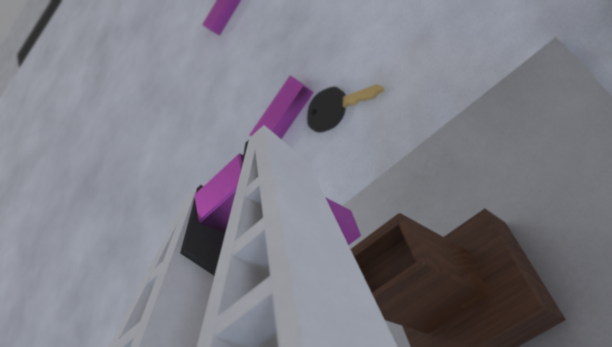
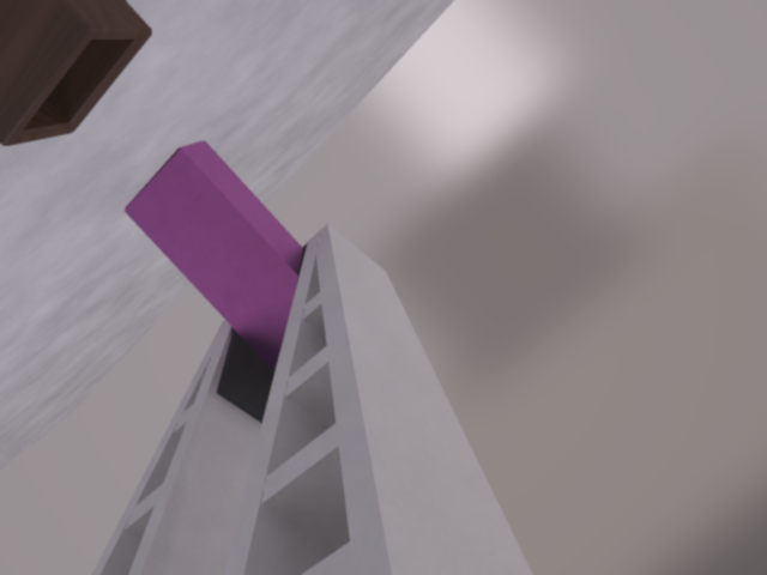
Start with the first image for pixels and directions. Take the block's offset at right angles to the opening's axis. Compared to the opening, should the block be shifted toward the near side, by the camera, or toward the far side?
Toward the near side, 0.8 mm.
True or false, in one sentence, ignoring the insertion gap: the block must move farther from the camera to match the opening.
False, it must not move farther from the camera.
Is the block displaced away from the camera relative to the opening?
Yes
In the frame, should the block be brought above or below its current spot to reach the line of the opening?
Below
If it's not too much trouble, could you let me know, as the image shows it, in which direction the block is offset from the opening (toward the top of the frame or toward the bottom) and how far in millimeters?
Toward the top of the frame, 0.8 mm
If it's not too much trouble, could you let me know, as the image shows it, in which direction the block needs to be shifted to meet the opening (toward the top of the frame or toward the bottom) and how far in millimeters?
Toward the bottom of the frame, 0.8 mm
